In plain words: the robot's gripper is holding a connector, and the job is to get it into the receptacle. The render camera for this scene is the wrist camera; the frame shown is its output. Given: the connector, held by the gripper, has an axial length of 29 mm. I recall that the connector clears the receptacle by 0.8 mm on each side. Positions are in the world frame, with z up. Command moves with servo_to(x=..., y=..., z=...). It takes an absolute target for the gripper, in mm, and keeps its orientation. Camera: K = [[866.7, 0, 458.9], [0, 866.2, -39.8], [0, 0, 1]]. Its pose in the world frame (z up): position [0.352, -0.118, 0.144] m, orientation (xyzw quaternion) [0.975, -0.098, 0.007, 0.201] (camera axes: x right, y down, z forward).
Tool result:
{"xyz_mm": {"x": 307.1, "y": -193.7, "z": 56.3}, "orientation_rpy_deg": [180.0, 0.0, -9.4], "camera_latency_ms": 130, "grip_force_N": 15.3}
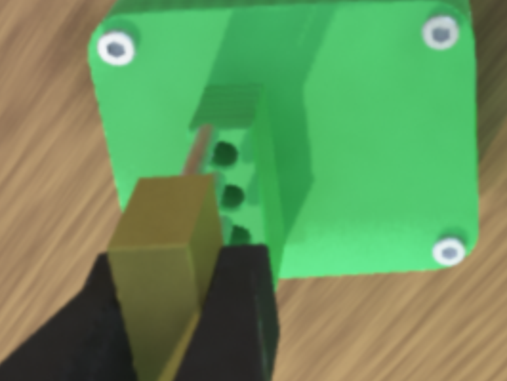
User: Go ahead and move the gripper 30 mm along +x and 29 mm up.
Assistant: servo_to(x=337.1, y=-193.7, z=85.3)

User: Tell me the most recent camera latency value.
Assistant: 130 ms
